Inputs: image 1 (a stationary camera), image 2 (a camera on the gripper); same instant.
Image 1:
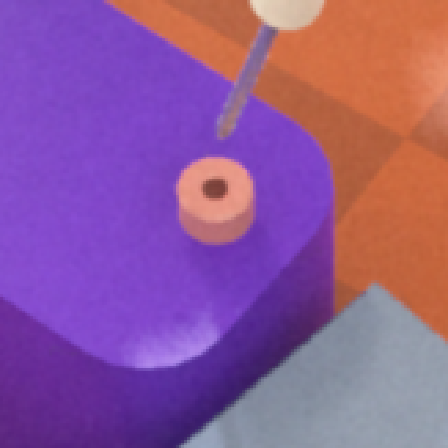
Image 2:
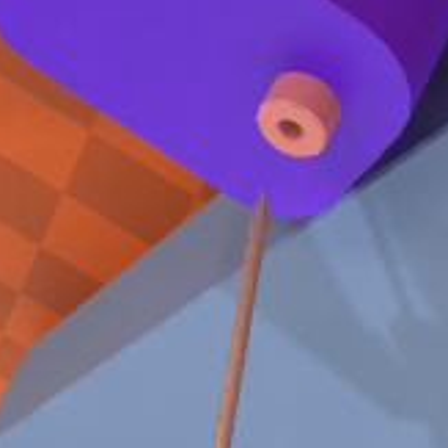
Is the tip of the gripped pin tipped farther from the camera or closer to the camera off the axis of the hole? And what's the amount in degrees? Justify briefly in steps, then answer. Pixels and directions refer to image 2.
If it were straight, the gripped pin would be seen about 54° from end-on
It's seen about 62° from end-on
Its back end leans 62 - 54 = 8° farther from the camera, so its tip points closer to the camera
=> 8° closer
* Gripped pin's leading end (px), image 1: [219, 138]
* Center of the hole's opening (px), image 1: [215, 187]
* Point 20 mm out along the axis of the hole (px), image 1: [209, 78]
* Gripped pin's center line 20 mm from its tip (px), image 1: [251, 69]
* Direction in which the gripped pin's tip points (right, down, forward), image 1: [-0.22, 0.14, 0.96]
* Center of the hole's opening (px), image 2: [290, 131]
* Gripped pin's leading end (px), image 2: [264, 188]
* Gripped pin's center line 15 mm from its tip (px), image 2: [243, 315]
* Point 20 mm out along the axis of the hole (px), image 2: [218, 264]
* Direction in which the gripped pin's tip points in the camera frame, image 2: [0.15, -0.95, 0.26]
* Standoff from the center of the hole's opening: 8.9 mm
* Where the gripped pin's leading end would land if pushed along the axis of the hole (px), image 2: [295, 131]
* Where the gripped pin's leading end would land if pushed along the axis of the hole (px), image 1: [222, 185]
